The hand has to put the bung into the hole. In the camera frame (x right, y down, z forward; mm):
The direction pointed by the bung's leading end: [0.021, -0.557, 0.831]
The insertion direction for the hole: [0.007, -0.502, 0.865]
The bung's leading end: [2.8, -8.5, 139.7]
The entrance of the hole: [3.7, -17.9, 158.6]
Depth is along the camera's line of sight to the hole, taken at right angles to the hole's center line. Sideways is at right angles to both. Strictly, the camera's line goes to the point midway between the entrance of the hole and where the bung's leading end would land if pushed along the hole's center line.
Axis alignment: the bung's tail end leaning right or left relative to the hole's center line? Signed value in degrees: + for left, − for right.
+1

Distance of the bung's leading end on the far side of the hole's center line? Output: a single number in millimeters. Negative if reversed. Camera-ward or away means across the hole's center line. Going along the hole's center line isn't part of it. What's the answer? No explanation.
-1.3

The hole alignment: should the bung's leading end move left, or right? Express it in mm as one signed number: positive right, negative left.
+0.7

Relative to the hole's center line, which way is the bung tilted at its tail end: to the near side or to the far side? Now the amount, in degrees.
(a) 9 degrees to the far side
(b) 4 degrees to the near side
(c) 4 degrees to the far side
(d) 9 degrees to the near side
c
